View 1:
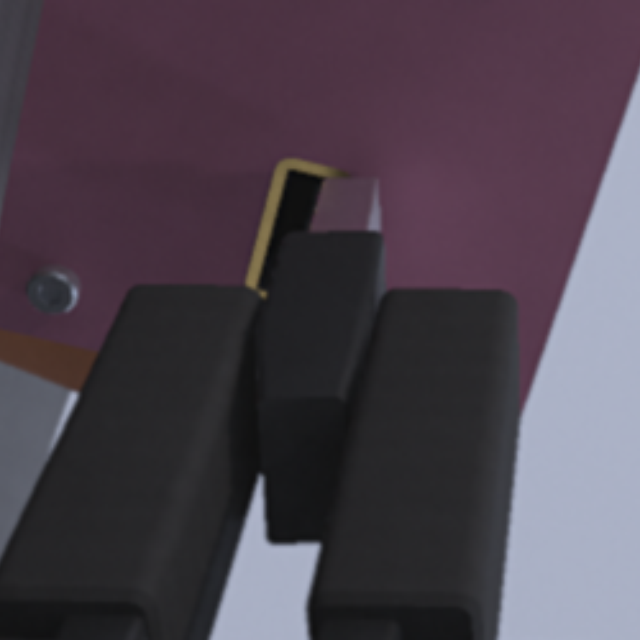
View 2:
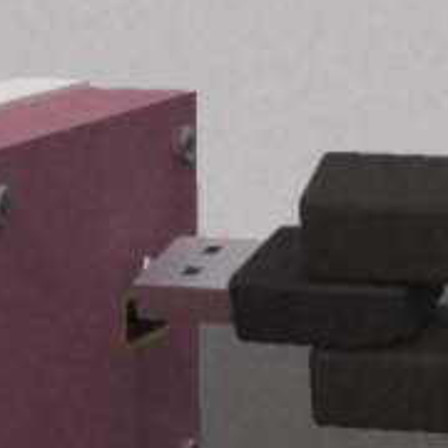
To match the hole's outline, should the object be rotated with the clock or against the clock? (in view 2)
with
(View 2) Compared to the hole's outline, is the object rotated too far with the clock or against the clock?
against
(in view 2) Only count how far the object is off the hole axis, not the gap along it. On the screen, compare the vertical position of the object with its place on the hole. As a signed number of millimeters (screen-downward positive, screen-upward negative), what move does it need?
+4 mm
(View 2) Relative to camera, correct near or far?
Far
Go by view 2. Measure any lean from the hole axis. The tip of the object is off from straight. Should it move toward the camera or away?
toward
